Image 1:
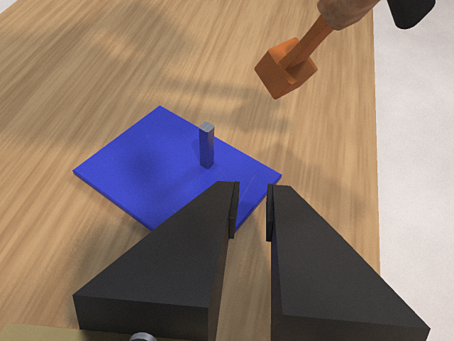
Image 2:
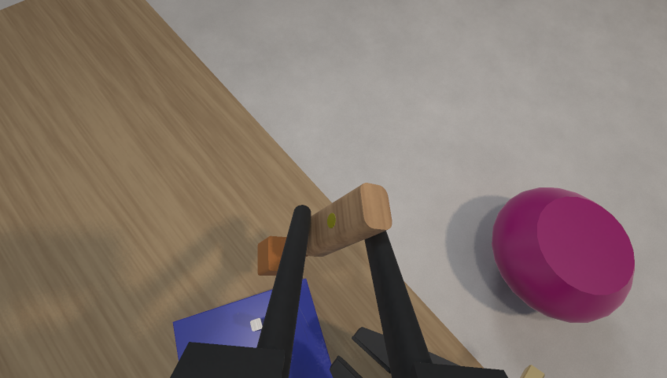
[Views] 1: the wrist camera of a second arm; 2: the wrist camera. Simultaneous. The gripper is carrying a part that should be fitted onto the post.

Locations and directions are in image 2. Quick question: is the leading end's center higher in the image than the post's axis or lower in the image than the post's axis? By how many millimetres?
30.8 mm higher

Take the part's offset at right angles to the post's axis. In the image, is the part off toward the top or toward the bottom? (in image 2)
Top

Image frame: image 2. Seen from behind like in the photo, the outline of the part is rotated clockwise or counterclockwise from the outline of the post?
clockwise

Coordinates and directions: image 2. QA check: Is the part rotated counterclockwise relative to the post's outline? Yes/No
No

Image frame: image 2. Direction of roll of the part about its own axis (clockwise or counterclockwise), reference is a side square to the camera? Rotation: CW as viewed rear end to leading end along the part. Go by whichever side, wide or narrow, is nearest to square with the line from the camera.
Clockwise

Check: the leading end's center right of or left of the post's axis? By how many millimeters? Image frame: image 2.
8.2 mm right

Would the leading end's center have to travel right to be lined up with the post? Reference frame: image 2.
No

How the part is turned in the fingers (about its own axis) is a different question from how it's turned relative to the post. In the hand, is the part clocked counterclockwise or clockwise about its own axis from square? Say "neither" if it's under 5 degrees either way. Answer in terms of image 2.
Counterclockwise

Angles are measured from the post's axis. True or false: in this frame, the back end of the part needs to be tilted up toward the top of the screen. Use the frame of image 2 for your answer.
False

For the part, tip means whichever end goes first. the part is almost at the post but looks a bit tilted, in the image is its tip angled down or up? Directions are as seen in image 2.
its tip is angled down.
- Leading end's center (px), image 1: (277, 77)
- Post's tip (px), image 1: (206, 126)
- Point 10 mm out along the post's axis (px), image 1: (206, 109)
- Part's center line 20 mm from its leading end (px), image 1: (301, 51)
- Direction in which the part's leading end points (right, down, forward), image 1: [-0.34, 0.28, 0.90]
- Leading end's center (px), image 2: (272, 259)
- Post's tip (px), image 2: (256, 324)
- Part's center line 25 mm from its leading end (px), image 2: (295, 248)
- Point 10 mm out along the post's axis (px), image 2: (253, 324)
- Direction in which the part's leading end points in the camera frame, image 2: [-0.54, 0.37, 0.75]
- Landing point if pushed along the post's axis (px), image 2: (275, 265)
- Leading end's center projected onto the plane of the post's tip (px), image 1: (271, 112)

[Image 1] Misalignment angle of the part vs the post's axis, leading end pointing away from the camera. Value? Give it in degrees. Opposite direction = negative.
+21

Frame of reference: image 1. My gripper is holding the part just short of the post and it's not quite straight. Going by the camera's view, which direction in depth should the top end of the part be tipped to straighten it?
Away from the camera
